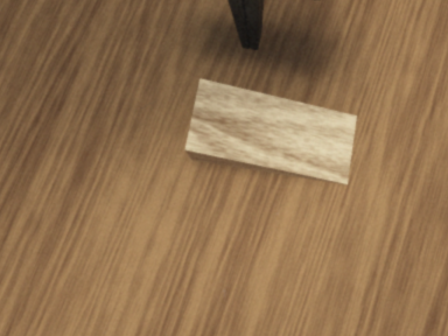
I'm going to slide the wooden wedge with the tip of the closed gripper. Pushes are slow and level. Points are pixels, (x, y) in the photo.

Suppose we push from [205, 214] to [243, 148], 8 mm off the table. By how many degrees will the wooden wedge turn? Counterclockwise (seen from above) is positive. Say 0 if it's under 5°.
0
